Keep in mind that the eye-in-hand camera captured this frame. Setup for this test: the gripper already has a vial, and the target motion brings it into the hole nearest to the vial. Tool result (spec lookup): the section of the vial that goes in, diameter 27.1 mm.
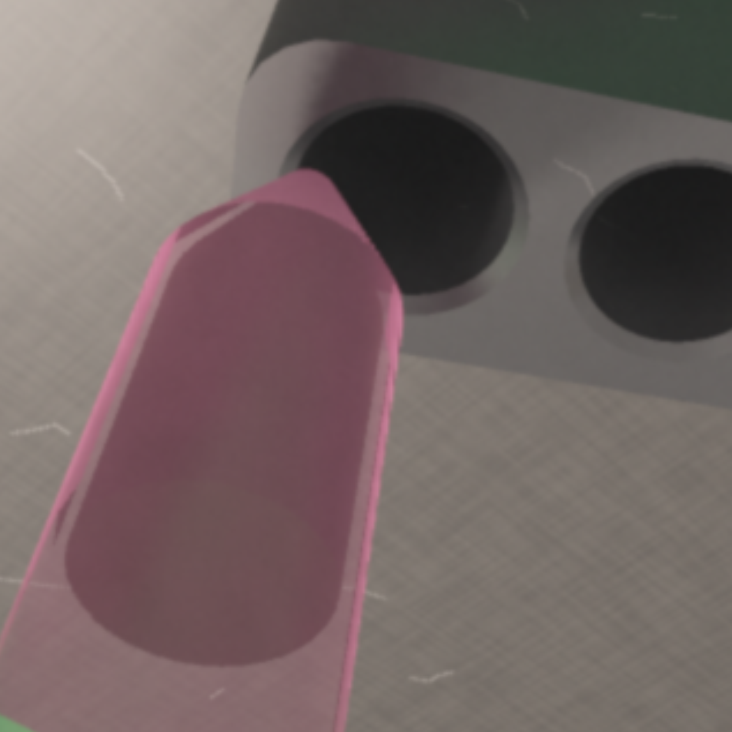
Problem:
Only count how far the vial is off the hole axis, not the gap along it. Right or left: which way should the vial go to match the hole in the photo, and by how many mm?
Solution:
Right, 12 mm
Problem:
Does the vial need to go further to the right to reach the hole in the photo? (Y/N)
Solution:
Y
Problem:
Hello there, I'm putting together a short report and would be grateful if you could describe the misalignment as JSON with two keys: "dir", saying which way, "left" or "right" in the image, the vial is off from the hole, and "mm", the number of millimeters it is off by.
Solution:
{"dir": "left", "mm": 12}
